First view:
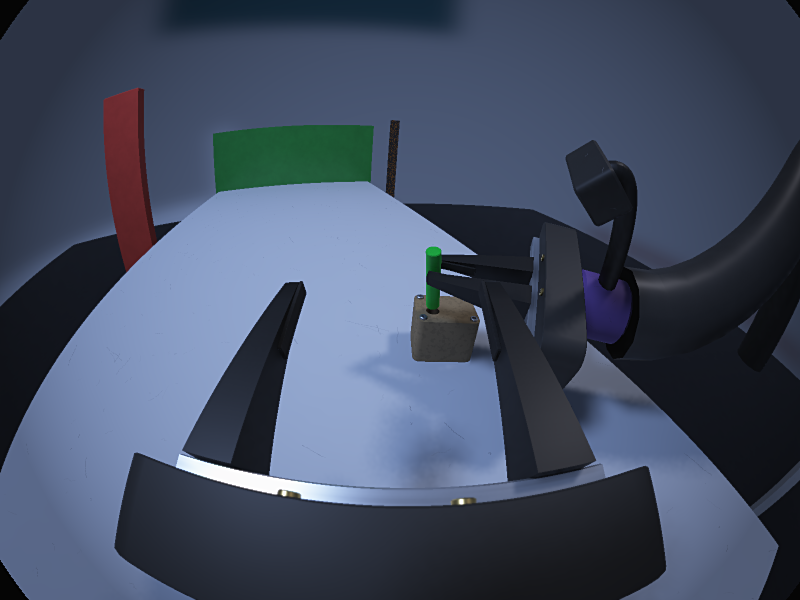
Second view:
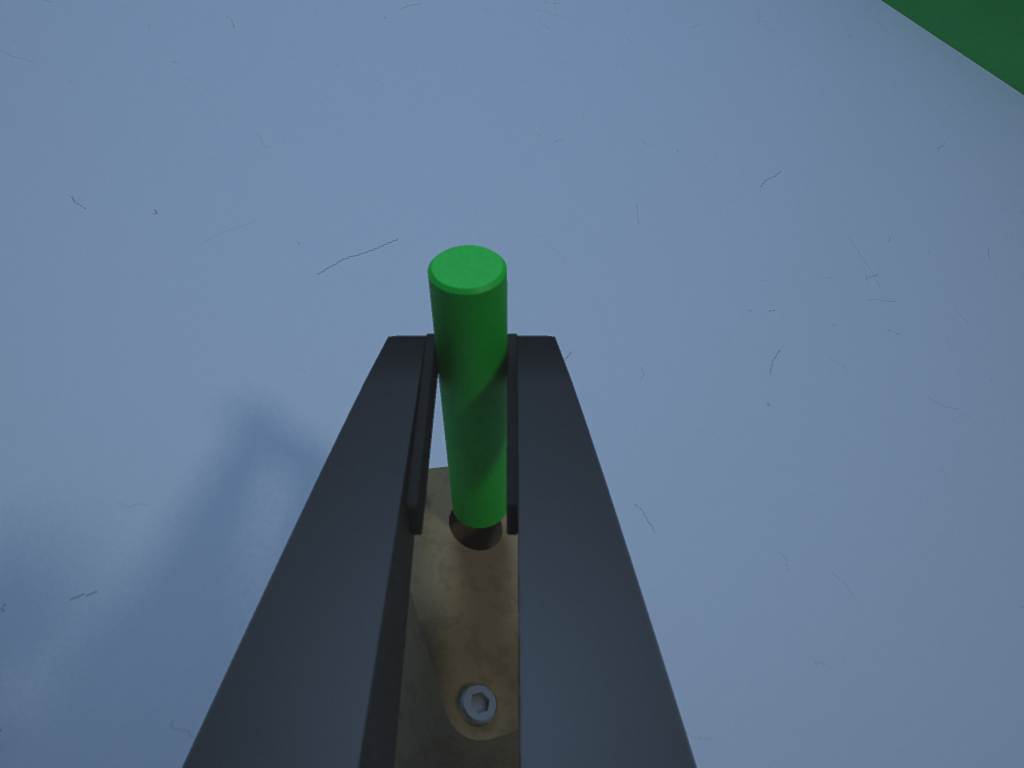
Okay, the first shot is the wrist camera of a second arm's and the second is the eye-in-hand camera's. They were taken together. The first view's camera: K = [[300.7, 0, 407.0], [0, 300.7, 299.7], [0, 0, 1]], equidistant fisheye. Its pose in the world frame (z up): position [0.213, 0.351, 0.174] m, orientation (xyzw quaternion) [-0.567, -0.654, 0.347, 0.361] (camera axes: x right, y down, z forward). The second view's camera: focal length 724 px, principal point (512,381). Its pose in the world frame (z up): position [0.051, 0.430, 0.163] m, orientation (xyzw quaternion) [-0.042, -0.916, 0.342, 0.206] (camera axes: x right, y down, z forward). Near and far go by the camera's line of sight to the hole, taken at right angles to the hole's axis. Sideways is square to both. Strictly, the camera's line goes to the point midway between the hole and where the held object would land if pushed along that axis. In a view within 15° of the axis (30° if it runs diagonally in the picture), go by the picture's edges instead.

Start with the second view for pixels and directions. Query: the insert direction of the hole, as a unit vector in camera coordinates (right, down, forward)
[-0.35, 0.64, 0.68]
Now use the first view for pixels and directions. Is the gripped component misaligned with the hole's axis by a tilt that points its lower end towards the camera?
No
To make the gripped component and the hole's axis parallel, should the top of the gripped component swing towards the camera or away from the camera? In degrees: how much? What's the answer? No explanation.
20° away
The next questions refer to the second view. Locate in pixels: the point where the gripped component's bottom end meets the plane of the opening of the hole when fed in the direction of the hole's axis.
(470,521)
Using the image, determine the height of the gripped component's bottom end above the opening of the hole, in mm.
6.2
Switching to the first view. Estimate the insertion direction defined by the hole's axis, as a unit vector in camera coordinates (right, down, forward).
[-0.08, 0.86, 0.50]
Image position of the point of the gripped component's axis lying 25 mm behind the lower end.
(433,284)
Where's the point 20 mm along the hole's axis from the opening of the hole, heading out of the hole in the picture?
(435,289)
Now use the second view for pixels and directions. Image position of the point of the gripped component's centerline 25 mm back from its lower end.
(475,422)
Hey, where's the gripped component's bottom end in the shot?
(480,505)
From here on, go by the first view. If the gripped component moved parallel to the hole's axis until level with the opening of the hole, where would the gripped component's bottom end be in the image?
(431,311)
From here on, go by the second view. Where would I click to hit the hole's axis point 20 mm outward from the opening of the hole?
(510,469)
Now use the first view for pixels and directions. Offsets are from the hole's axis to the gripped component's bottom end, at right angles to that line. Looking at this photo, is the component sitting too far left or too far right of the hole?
It's sitting too far left.
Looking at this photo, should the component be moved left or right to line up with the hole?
It should be moved right.
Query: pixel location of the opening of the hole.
(432,310)
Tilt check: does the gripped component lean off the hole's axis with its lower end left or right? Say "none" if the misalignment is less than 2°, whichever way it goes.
Right
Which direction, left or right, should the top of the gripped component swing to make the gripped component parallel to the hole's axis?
Right
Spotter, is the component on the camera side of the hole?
Yes
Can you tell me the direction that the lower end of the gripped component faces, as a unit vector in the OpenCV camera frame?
[0.05, 0.65, 0.76]
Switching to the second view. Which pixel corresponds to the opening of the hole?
(475,524)
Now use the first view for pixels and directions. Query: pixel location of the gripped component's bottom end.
(432,305)
